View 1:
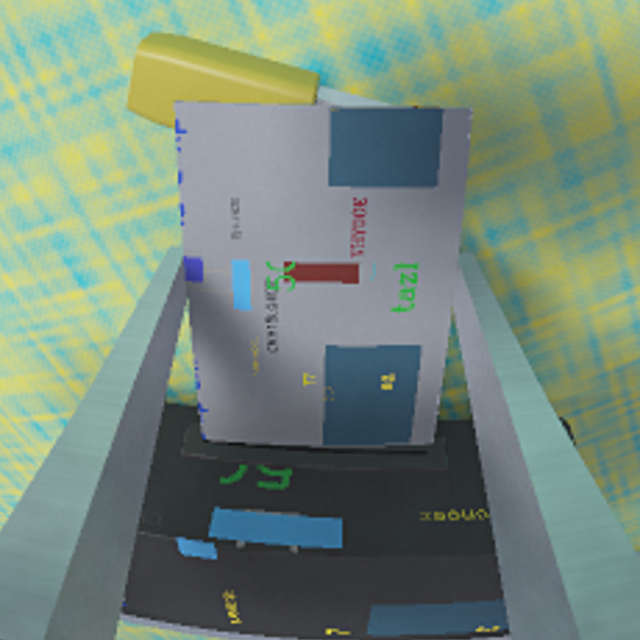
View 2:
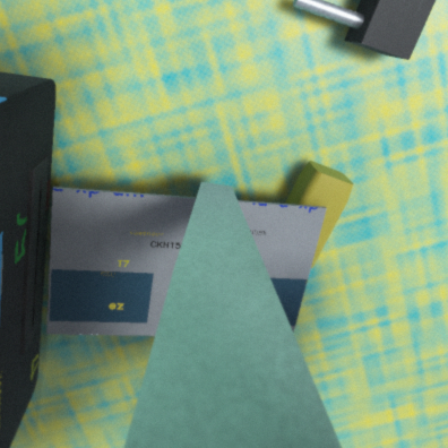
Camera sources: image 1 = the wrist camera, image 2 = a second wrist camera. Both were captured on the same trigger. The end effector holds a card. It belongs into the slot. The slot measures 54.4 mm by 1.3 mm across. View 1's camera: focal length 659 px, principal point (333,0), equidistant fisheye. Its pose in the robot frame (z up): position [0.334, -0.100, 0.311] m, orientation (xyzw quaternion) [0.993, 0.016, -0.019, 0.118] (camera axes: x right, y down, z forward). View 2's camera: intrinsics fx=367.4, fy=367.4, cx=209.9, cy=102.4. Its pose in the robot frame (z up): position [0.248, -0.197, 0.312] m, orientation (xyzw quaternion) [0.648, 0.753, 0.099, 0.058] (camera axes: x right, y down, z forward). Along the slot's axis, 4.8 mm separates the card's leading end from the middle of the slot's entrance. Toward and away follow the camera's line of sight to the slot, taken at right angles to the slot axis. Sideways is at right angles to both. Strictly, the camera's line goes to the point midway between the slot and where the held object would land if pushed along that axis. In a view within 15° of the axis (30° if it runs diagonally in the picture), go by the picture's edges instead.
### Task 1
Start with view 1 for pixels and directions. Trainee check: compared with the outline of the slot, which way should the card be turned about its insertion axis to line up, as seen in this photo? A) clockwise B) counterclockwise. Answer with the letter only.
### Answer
A
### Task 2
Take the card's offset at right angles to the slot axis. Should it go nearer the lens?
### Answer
No
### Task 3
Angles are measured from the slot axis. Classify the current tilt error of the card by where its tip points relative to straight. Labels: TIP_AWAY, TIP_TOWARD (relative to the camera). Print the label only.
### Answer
TIP_TOWARD
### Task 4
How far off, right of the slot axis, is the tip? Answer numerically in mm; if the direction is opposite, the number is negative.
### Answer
0.7
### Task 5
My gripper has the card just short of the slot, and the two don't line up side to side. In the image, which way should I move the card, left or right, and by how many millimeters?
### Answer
Left, 0.7 mm
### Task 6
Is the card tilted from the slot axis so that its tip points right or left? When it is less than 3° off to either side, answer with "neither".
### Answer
neither
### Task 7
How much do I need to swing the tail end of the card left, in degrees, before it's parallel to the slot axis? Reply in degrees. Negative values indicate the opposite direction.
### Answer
0
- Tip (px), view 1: (317,445)
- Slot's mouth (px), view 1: (314,449)
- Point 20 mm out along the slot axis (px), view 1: (315,398)
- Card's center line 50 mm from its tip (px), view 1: (320,276)
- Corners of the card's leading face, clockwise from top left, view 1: (209,438), (426,442), (427,444), (208,440)
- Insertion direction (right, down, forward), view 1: [-0.03, 0.97, 0.24]
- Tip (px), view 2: (49,264)
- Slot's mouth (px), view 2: (36,256)
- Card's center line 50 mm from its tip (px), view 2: (206,271)
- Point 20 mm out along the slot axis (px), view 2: (100,263)
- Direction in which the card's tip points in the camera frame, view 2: [-0.98, -0.11, -0.15]
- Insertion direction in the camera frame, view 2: [-0.99, -0.14, -0.07]
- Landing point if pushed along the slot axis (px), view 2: (33,263)
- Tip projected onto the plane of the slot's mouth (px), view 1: (317,456)
